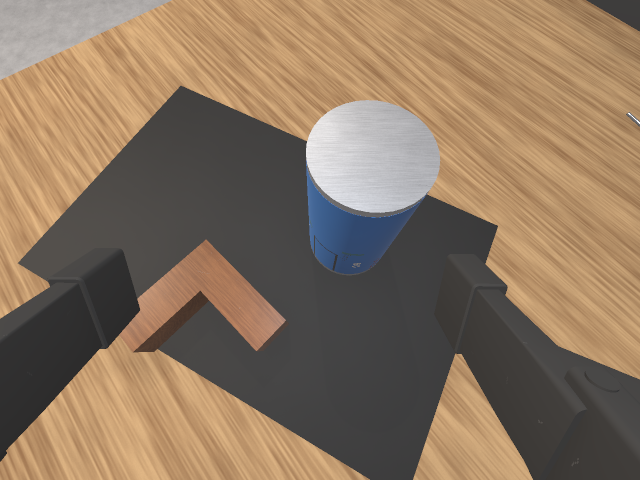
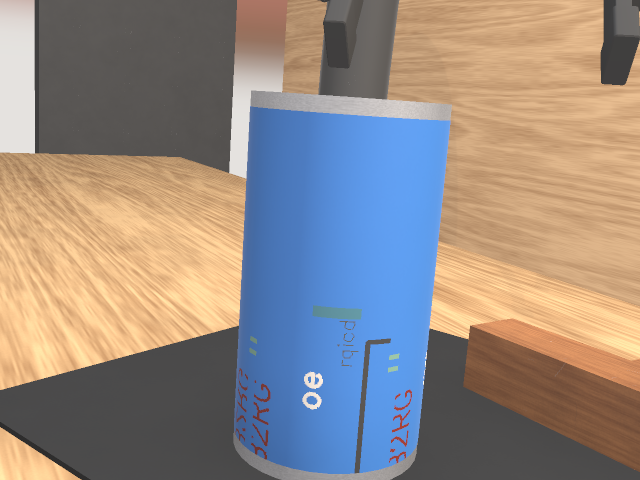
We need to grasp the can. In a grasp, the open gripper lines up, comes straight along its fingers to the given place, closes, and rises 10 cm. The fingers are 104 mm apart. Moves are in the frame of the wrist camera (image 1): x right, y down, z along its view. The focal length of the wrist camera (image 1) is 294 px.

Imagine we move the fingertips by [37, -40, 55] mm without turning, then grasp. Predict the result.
It's held firmly, and lifts cleanly.
